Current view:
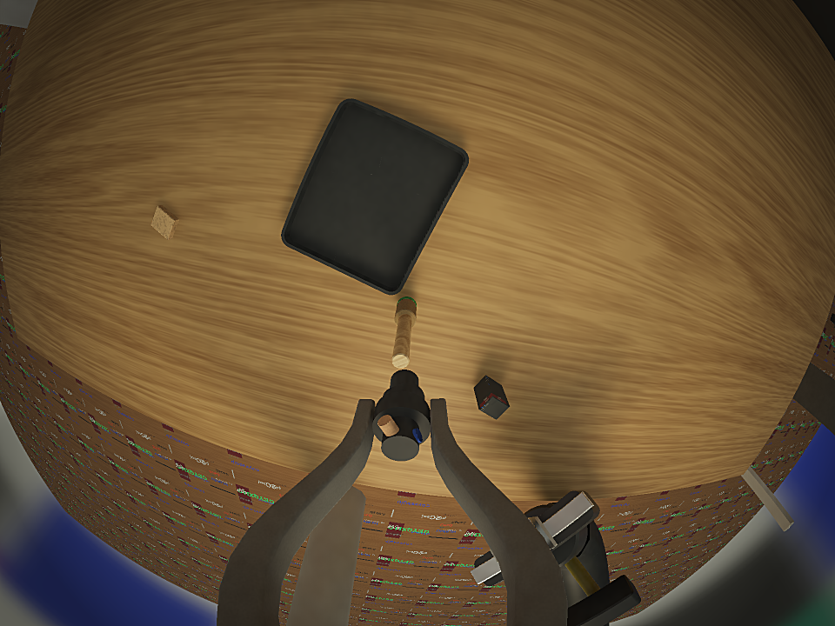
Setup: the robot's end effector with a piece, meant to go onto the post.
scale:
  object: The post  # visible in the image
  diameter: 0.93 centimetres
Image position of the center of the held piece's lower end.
[404, 381]
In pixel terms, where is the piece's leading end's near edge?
[406, 369]
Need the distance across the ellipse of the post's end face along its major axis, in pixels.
15 px
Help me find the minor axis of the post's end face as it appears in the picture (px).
13 px
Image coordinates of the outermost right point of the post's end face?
[407, 362]
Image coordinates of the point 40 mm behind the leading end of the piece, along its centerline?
[400, 441]
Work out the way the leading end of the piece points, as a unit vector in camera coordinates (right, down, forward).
[0.01, -0.39, 0.92]
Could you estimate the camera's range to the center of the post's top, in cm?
17.2 cm
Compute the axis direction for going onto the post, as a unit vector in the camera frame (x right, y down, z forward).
[0.01, -0.36, 0.93]
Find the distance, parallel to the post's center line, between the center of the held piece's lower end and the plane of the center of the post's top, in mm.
19.3 mm
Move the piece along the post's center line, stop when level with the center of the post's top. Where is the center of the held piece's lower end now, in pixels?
[406, 361]
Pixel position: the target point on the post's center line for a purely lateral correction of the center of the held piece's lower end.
[398, 381]
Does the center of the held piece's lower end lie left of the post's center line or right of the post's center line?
Right
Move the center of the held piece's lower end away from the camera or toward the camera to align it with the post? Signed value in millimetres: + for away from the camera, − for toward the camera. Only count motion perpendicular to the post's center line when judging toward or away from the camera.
+0.6
